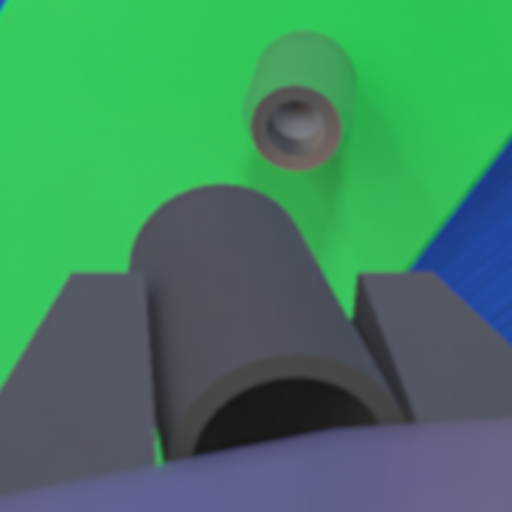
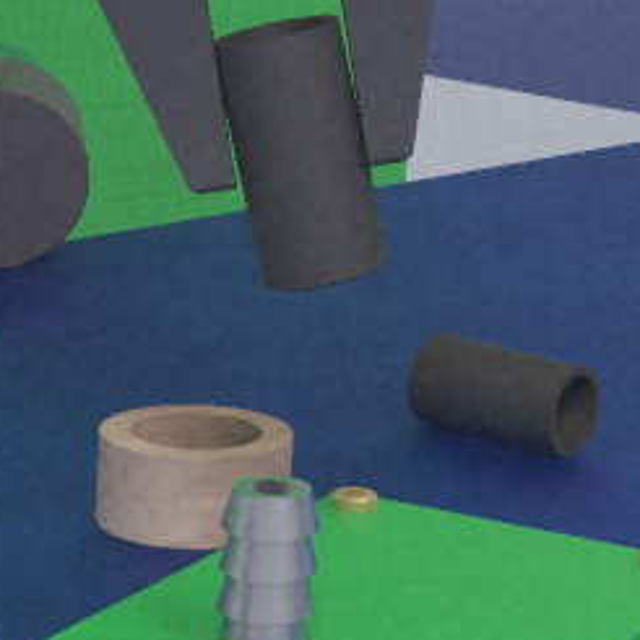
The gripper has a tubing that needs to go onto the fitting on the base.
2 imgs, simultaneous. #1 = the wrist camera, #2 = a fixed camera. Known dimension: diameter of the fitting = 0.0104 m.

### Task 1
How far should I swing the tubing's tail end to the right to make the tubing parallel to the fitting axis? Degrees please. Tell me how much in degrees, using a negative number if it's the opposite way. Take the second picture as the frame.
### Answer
15
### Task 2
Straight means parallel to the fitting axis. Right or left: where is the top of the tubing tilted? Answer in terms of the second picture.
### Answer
left
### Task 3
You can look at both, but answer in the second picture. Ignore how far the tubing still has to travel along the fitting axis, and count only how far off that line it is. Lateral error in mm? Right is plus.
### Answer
4.3 mm
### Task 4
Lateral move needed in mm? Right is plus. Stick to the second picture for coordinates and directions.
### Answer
-4.3 mm
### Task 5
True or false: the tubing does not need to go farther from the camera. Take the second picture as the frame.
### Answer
True
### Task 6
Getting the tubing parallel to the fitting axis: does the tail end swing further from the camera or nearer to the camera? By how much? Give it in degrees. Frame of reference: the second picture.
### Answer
0°
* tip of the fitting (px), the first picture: (295, 128)
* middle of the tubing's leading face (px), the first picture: (217, 265)
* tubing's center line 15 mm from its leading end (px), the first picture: (252, 364)
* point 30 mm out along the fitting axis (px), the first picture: (272, 260)
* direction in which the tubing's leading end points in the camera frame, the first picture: [-0.05, -0.25, 0.97]
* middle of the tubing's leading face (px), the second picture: (326, 272)
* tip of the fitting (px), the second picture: (272, 487)
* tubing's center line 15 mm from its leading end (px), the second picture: (297, 134)
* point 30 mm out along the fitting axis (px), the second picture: (288, 204)
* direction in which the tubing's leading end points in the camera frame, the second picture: [0.19, 0.97, 0.15]
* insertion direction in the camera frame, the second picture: [-0.07, 0.99, 0.12]
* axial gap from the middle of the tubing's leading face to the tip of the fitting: 22.0 mm
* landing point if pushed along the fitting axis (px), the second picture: (314, 476)
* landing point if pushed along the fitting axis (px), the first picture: (244, 169)
